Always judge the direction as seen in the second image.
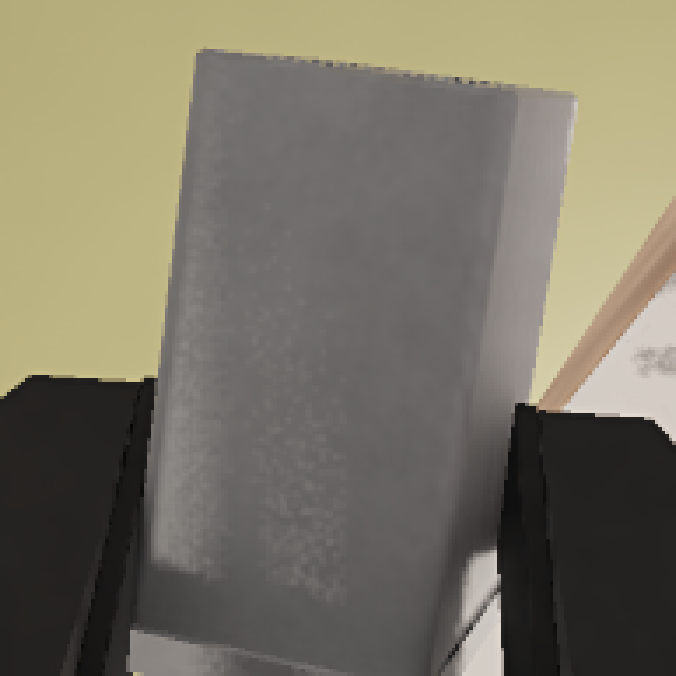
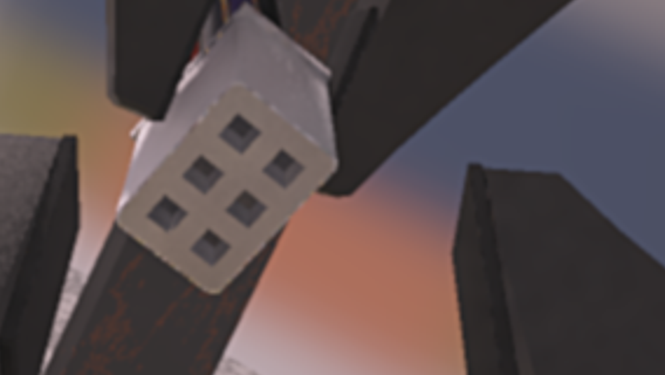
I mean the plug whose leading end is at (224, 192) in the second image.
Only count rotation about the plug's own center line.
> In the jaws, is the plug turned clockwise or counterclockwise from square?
clockwise
